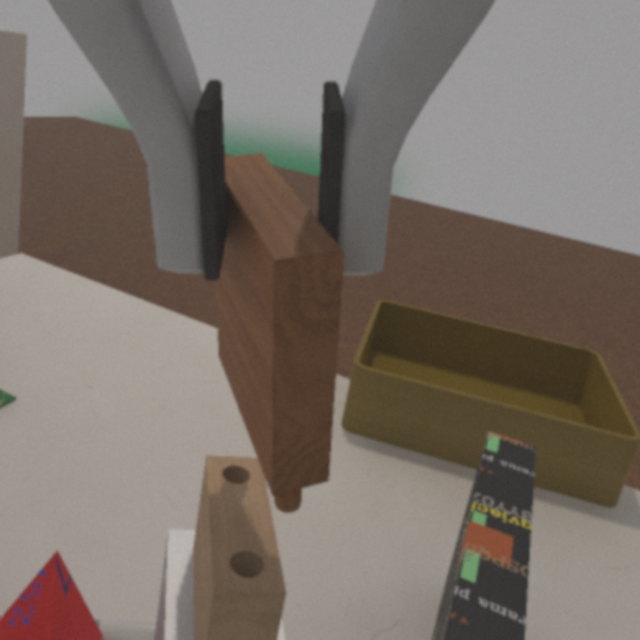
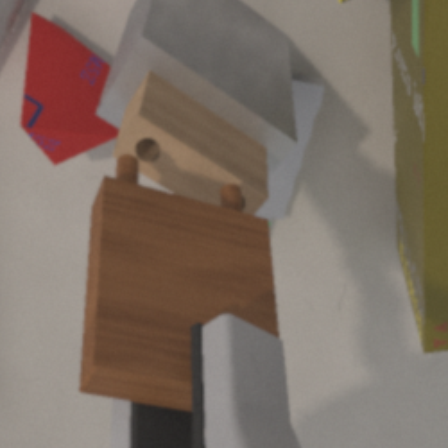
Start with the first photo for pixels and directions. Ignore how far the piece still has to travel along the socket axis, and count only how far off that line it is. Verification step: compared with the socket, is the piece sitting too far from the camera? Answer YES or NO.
YES
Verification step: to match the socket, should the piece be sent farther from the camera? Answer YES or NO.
NO
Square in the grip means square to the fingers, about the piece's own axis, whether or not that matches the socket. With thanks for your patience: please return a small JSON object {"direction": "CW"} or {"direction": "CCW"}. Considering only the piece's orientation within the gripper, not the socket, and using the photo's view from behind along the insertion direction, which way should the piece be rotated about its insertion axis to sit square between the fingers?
{"direction": "CW"}
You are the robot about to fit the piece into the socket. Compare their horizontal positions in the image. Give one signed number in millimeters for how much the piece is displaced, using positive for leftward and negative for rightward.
-3.0 mm
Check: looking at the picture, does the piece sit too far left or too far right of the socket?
Too far right
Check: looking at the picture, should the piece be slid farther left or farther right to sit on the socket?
Farther left
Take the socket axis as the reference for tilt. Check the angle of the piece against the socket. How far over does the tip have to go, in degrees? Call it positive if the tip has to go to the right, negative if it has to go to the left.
-7°
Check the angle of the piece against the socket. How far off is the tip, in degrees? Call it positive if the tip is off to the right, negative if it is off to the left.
+7°
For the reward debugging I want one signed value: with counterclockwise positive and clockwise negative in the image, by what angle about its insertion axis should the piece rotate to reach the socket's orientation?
-11°
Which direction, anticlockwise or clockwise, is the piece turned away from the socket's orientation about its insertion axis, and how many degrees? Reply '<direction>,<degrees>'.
anticlockwise,11
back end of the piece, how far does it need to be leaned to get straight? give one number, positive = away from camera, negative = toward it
+14°
